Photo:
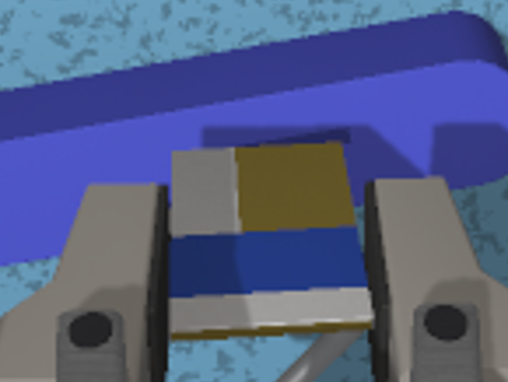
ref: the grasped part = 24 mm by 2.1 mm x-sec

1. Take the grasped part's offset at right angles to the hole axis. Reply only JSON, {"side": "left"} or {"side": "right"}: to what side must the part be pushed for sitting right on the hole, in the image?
{"side": "right"}
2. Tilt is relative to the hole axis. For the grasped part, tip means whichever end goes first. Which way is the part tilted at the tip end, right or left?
Left
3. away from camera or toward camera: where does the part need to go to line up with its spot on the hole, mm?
away from camera, 6.6 mm
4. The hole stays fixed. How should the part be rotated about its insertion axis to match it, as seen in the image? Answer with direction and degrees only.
counterclockwise 11 degrees
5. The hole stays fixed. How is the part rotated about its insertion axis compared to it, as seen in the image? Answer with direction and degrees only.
clockwise 11 degrees
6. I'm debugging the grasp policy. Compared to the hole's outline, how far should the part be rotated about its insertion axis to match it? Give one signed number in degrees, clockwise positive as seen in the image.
-11°
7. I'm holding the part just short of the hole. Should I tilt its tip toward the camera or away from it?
Away from the camera.
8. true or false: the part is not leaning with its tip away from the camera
true
